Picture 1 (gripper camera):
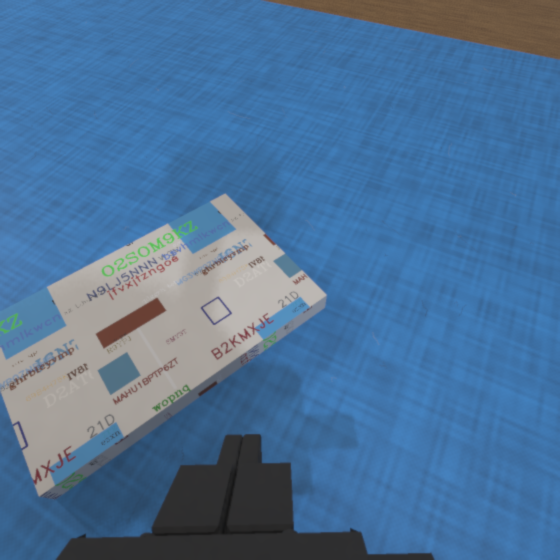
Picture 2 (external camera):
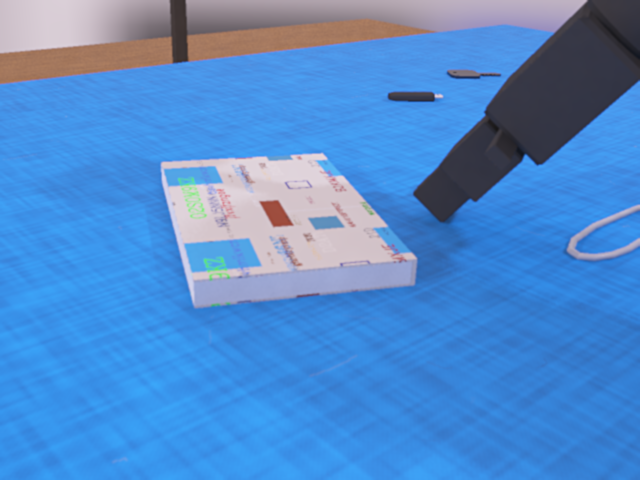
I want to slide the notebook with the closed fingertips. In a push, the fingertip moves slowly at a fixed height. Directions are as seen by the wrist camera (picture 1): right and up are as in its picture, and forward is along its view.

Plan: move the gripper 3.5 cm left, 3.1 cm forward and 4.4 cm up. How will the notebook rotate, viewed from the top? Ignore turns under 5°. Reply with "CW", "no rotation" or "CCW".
no rotation

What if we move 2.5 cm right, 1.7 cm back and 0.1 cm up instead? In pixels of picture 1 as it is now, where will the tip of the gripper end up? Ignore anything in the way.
[309, 477]
